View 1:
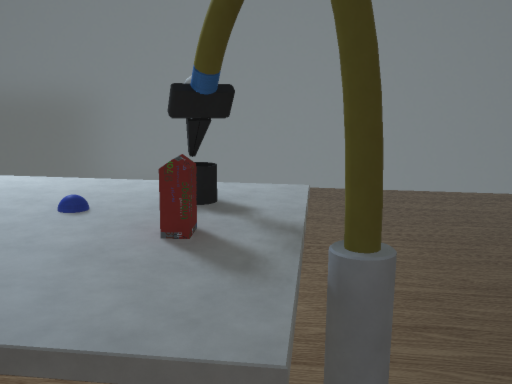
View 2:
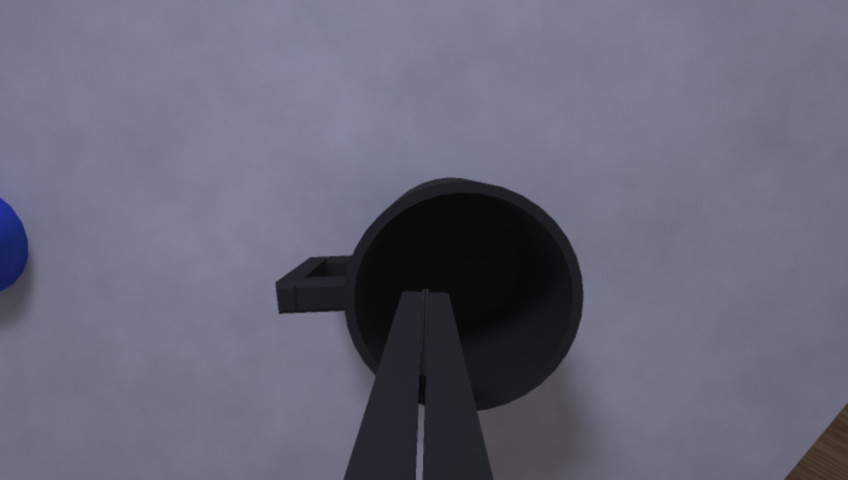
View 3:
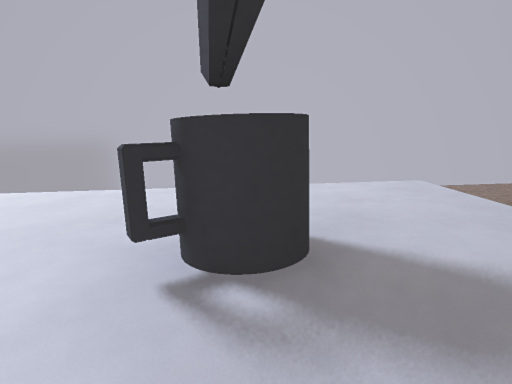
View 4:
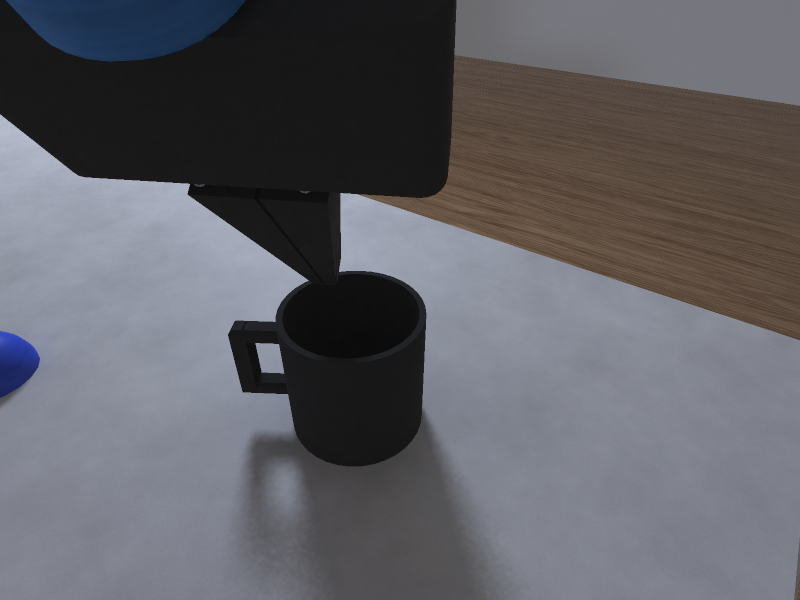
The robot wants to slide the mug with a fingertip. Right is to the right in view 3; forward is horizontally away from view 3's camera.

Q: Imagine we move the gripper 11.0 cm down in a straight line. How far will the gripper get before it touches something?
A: About 4.7 cm
